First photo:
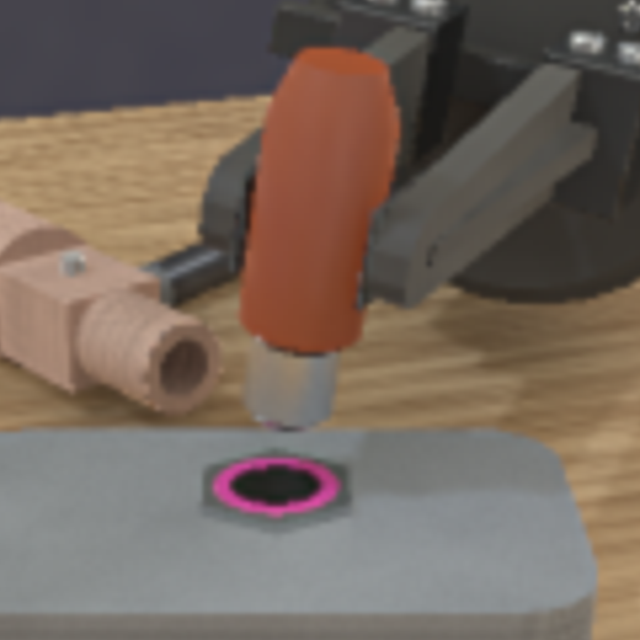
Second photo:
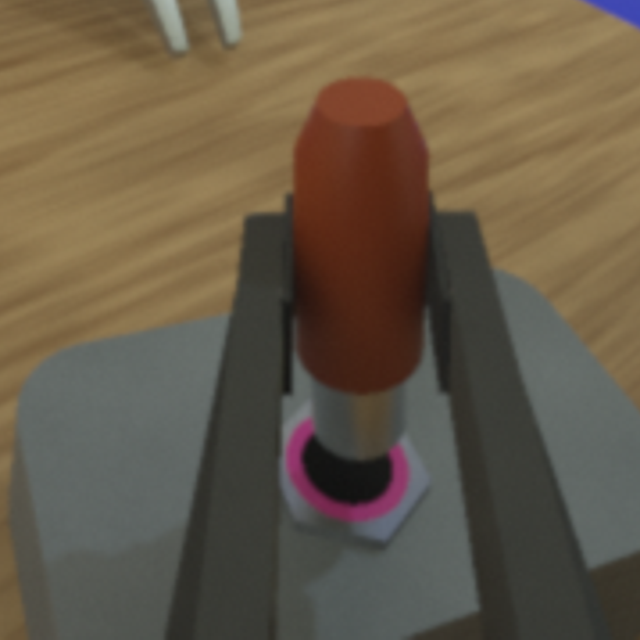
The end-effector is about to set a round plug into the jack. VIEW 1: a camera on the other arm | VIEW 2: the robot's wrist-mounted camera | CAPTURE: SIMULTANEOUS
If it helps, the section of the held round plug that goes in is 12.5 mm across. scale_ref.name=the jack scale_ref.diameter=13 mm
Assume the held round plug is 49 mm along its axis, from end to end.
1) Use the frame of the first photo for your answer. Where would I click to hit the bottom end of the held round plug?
x=285, y=416
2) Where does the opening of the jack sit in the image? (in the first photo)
x=276, y=485
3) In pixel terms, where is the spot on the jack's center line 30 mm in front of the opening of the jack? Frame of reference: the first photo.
x=276, y=277
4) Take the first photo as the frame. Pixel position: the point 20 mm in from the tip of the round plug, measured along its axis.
x=306, y=281
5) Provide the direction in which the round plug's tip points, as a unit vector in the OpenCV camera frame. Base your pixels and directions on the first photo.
[-0.12, 0.83, 0.55]
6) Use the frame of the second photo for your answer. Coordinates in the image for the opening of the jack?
x=347, y=462
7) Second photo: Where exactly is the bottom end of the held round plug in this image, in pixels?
x=358, y=429
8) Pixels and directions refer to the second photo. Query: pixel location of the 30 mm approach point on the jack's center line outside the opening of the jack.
x=382, y=279
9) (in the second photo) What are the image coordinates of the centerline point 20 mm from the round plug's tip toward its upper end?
x=359, y=302
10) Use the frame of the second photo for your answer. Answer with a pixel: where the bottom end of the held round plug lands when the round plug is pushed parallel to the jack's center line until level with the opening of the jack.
x=348, y=483
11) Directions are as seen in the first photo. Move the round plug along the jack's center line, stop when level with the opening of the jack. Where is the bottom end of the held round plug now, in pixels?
x=285, y=475
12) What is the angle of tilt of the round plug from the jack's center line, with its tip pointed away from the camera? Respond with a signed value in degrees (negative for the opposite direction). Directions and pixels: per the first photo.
+3
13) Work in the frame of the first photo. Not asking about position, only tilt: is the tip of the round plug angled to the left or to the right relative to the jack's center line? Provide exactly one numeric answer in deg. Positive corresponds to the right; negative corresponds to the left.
-8
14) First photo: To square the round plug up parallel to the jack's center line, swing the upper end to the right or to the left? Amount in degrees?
8° left
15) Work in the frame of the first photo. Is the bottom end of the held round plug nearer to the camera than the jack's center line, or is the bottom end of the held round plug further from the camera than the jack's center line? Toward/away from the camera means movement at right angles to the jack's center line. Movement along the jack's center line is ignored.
Further
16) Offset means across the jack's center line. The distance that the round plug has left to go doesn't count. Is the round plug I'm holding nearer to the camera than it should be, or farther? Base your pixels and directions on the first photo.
It's farther than it should be.
